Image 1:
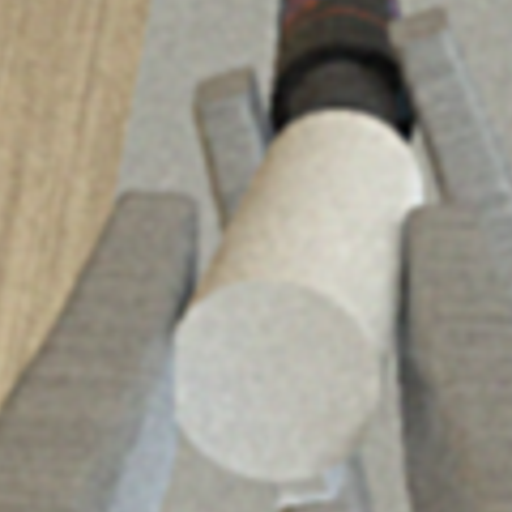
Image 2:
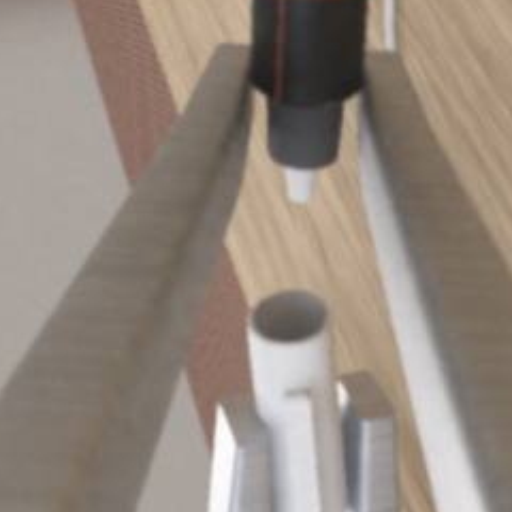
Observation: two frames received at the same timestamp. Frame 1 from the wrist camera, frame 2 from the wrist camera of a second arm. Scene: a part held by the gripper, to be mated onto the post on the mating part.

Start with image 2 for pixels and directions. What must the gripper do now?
Tilt the part's rear end 7° left, pivoting on its leading end. Shift the part 0.9 mm right and 4.7 mm to the near side. Then slide it straight on.
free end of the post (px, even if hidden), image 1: (344, 161)
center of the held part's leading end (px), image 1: (340, 189)
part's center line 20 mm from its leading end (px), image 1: (310, 271)
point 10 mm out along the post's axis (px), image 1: (345, 191)
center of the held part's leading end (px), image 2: (289, 315)
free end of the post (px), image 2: (300, 195)
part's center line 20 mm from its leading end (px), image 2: (298, 413)
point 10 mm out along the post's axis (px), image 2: (298, 253)
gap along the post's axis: 25.0 mm
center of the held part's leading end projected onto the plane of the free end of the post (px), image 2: (295, 178)
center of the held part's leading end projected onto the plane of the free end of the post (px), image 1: (338, 114)

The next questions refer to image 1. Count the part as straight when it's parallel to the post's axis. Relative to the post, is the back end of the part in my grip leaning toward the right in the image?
No

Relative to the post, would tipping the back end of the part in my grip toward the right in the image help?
Yes
